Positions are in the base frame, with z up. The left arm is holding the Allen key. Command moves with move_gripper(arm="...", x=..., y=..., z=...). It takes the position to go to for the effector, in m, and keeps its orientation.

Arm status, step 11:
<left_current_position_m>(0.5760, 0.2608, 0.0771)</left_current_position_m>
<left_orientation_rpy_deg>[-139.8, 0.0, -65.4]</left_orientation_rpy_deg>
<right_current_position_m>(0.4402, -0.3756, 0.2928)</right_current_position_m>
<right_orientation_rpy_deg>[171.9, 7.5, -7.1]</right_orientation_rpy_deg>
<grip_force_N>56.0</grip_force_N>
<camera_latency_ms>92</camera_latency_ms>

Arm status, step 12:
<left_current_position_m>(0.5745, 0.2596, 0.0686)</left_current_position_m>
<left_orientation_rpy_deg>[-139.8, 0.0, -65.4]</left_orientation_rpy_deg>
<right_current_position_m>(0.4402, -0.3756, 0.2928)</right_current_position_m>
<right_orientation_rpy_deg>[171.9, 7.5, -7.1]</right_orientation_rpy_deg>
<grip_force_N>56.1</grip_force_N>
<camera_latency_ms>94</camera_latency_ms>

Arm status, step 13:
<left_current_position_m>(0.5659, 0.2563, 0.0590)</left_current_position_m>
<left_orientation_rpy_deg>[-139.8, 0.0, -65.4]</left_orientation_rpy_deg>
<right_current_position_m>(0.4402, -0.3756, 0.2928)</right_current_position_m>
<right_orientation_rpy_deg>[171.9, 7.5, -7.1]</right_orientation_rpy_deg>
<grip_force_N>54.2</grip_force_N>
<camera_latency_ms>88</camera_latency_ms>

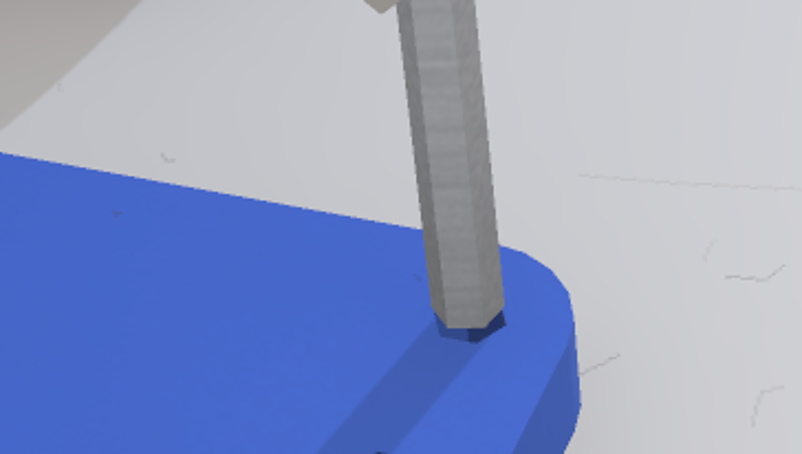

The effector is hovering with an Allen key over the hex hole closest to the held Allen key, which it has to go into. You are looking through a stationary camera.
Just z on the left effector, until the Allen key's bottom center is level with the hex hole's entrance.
move_gripper(arm="left", x=0.5659, y=0.2563, z=0.0579)

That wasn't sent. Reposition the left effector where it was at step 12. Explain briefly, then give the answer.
Now at (0.5659, 0.2563, 0.0590)
Move by (0.0086, 0.0033, 0.0096)
x: 0.5659 + 0.0086 = 0.5745
y: 0.2563 + 0.0033 = 0.2596
z: 0.0590 + 0.0096 = 0.0686
So: move_gripper(arm="left", x=0.5745, y=0.2596, z=0.0686)
